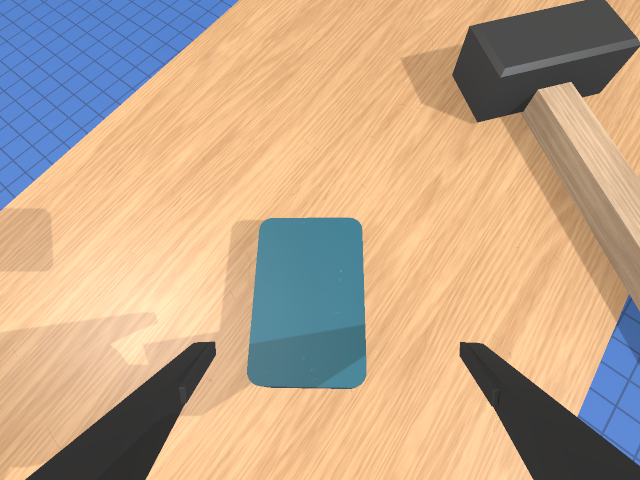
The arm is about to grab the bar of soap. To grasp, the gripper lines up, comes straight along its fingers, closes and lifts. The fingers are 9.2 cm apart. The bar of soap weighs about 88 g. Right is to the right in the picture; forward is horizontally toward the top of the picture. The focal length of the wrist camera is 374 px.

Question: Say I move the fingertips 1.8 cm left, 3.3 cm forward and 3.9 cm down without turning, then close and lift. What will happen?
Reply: It's held firmly, and lifts cleanly.

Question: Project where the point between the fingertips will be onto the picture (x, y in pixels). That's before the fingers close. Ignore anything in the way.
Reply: (299, 290)
